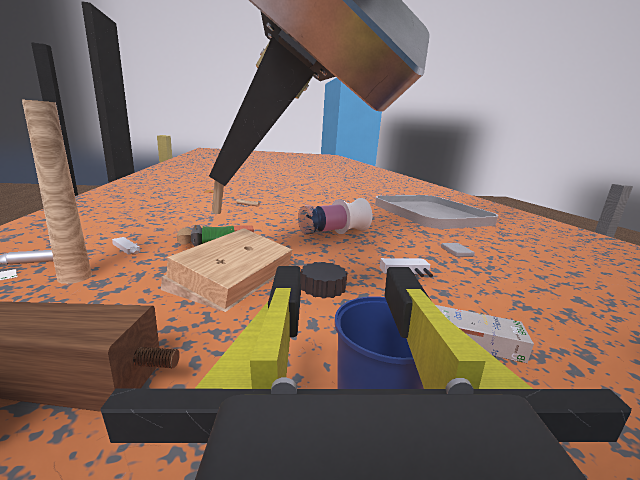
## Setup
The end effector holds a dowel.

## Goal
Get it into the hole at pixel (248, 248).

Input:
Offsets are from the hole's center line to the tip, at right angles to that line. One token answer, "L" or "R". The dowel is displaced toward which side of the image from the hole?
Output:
L
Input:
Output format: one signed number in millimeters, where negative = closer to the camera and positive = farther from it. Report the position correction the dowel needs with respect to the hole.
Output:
-6.8
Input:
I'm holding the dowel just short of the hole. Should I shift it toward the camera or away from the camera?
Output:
I should shift it toward the camera.
